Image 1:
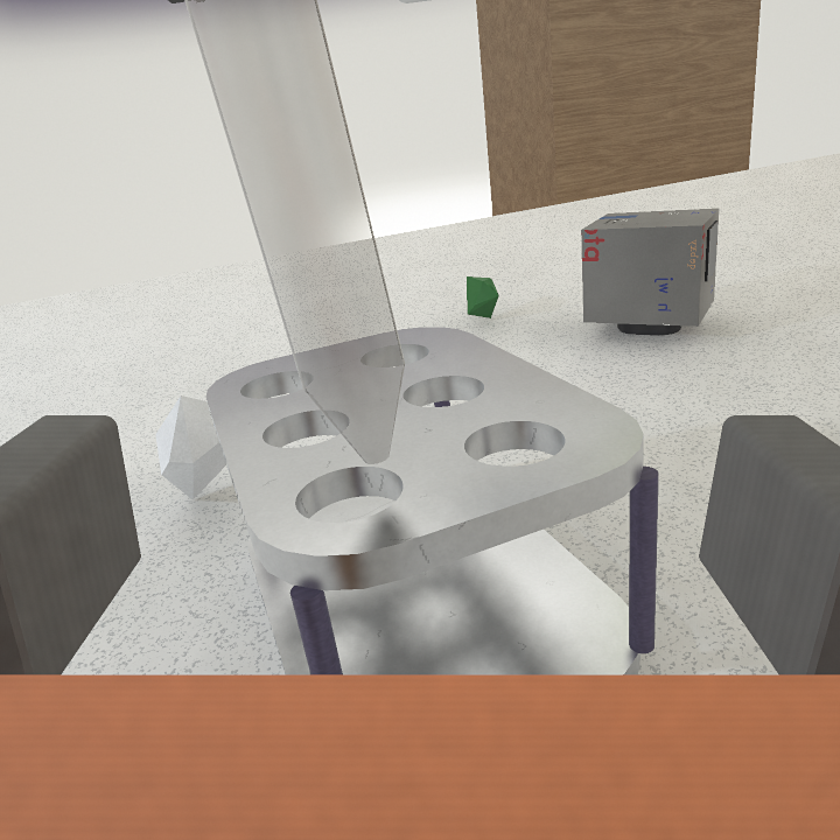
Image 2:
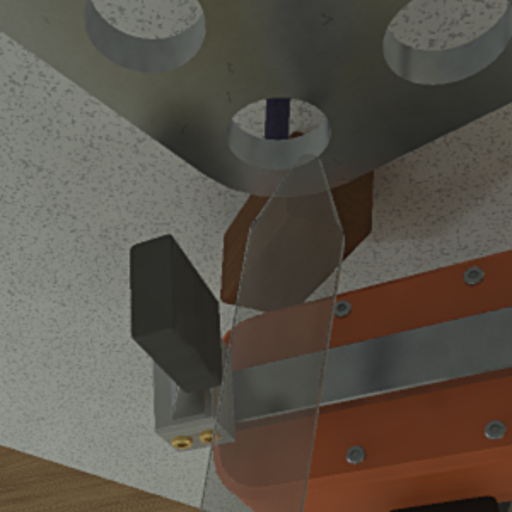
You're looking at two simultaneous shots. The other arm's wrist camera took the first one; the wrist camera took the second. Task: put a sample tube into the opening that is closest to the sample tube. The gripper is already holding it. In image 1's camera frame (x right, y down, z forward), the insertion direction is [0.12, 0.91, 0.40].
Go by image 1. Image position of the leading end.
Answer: [377, 458]
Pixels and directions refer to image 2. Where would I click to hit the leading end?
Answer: [309, 162]
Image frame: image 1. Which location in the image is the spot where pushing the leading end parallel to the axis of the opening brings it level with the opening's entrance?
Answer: [382, 490]
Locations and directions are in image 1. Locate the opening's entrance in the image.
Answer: [349, 492]
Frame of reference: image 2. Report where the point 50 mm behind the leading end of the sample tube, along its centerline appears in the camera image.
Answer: [264, 430]
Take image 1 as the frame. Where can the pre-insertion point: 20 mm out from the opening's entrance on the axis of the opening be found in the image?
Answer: [328, 383]
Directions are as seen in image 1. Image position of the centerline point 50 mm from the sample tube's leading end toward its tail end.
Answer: [289, 139]
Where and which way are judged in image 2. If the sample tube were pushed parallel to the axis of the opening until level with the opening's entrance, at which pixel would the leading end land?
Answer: [310, 130]
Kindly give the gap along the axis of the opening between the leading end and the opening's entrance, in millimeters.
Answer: 6.2 mm
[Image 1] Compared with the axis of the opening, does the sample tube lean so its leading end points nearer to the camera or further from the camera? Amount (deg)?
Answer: Nearer, 3°
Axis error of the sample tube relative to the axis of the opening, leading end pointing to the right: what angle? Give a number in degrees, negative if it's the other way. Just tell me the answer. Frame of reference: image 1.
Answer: 5
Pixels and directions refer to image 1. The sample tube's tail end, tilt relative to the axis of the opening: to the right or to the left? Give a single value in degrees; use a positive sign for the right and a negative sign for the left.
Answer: -5
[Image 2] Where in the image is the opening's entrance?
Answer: [278, 135]
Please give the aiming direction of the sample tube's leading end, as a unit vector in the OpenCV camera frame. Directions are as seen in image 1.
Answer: [0.22, 0.91, 0.36]
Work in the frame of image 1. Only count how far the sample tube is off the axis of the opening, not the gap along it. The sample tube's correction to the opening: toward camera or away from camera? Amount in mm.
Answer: Away from camera, 1.5 mm.
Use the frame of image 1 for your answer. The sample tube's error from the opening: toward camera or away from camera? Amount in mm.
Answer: Toward camera, 1.5 mm.
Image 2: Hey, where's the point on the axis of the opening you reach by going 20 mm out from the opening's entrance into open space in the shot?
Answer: [272, 238]
